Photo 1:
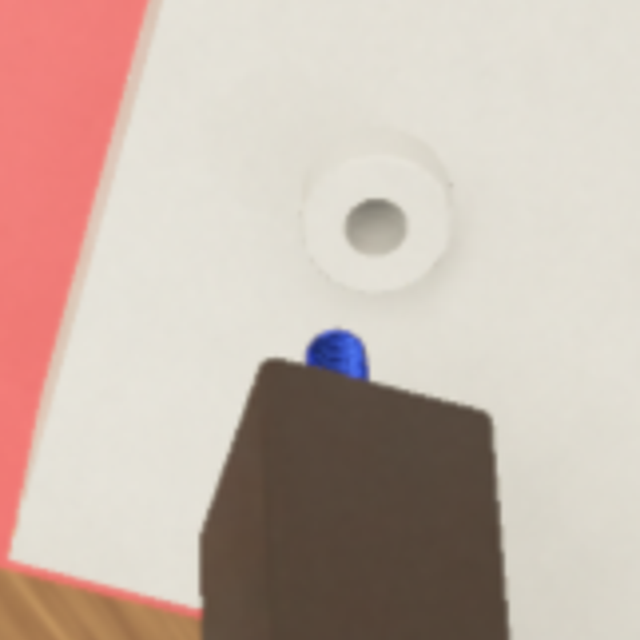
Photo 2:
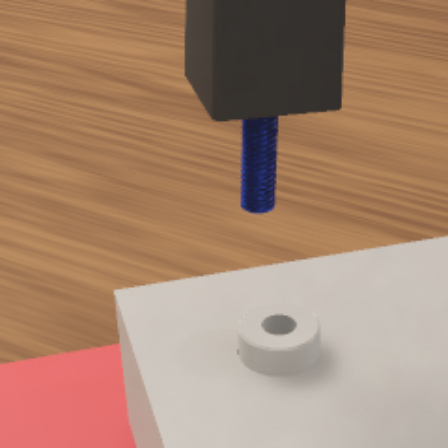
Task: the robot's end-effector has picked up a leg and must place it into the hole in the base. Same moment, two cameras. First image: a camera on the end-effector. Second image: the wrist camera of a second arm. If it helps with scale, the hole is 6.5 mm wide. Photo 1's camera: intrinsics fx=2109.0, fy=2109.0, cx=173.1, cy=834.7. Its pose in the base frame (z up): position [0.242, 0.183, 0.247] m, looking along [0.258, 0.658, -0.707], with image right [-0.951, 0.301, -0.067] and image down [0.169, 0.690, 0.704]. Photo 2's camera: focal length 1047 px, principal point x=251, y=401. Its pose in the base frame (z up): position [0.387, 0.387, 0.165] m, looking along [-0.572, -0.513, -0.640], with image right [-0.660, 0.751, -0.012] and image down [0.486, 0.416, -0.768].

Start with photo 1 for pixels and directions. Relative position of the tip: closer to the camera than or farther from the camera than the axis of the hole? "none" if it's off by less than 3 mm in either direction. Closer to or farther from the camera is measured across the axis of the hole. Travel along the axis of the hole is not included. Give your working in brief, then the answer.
Photo 1: tip at x=335, y=355, hole at x=375, y=227
Photo 2: tip at x=257, y=205, hole at x=279, y=324
Let g be the gap along the axis, d the offset away from photo 1's camera, and s the offset to the right in photo 1
s ≈ -3.7 mm
In photo 1 it looks 11.1 mm out along the axis: 0.48 g + 0.88 d + 0.02 s = 11.1
In photo 2 it looks 19.9 mm out along the axis: 0.81 g - 0.47 d + 0.34 s = 19.9
Solving: g = 25.4 mm, d = -1.2 mm
Final answer: none

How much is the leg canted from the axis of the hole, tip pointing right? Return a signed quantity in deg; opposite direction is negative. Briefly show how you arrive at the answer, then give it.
Tip at x=335, y=355
30 mm back along its center line: x=345, y=553
If it were straight, that would be at x=330, y=555
The difference has a component of 15.1 px right
At about 12.3 px/mm, that's 15.1 / 12.3 = 1.2 mm
Its back end leans asin(1.2 / 30) = 2° that way, so its tip points left
Final answer: -2
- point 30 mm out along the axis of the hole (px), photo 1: x=376, y=393
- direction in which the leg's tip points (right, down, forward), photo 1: [0.03, -0.70, 0.71]
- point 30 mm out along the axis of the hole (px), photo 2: x=279, y=177
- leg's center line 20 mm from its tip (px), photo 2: x=260, y=90
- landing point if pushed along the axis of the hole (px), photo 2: x=258, y=328
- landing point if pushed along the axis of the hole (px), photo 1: x=338, y=217

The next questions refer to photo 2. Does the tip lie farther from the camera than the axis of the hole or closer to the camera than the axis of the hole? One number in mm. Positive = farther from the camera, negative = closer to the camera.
-1.2

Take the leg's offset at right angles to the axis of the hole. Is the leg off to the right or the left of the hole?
It's off to the left.
